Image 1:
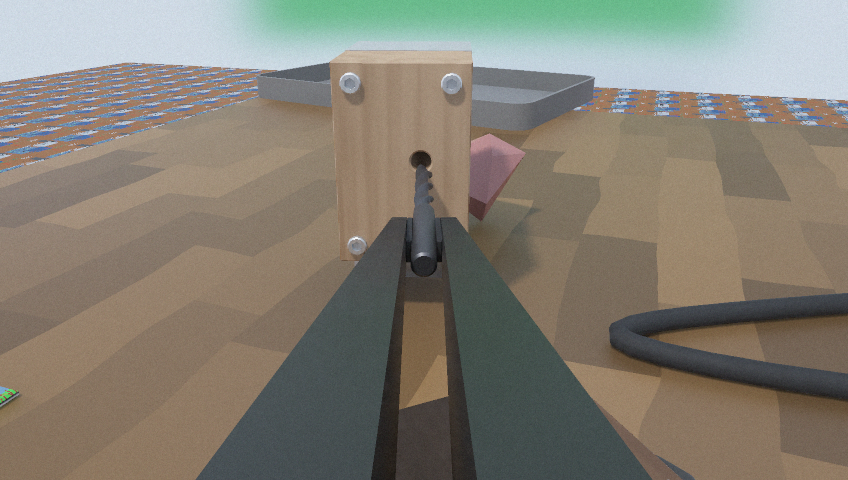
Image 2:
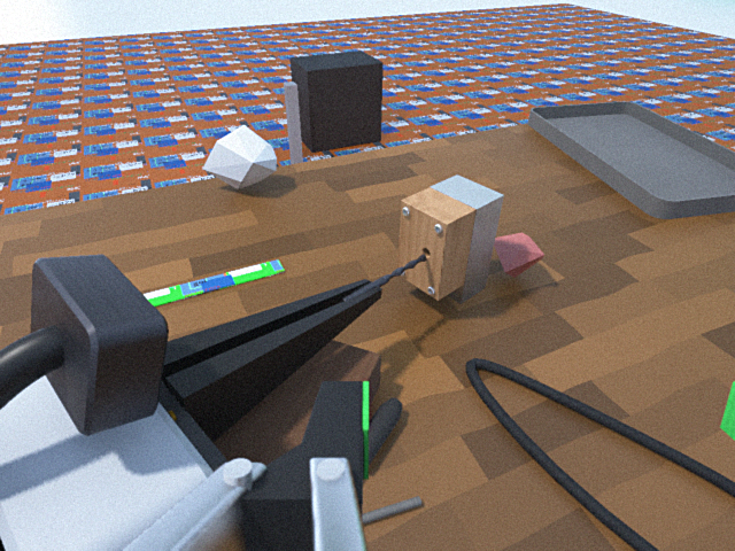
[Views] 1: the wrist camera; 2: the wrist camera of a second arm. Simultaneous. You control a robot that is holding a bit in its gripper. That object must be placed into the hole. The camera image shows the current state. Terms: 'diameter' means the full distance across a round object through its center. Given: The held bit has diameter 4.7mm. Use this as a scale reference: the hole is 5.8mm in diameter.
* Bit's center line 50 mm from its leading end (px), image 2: (368, 289)
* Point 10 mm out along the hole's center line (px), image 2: (414, 258)
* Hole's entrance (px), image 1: (420, 161)
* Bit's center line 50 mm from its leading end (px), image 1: (423, 230)
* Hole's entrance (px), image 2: (426, 252)
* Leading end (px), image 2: (425, 257)
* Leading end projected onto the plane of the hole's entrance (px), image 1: (424, 169)
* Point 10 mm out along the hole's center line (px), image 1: (418, 172)
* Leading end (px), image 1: (423, 171)
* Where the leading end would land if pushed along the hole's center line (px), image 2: (426, 256)
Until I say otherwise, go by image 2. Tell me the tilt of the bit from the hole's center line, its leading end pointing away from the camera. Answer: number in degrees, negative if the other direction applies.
+4.0
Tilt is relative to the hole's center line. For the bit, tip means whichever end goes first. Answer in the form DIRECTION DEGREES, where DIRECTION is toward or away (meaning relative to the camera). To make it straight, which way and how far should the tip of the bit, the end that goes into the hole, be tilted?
toward 4.0
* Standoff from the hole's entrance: 1.7 mm
